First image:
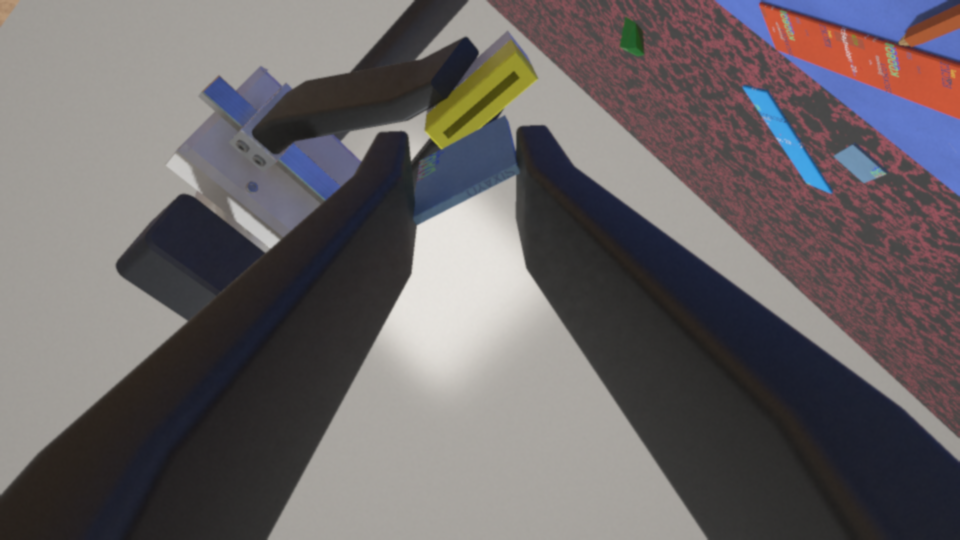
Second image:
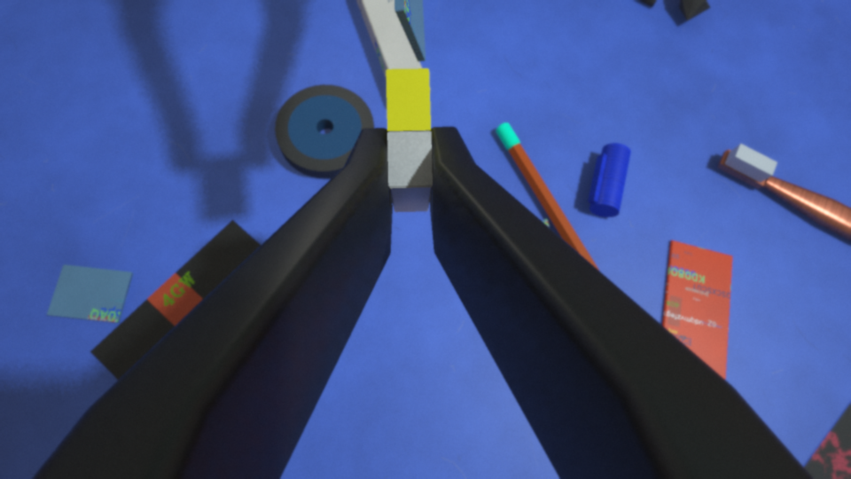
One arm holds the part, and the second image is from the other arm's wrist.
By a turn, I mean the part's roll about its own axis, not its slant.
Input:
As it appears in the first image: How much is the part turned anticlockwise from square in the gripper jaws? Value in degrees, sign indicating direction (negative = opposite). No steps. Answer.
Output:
27
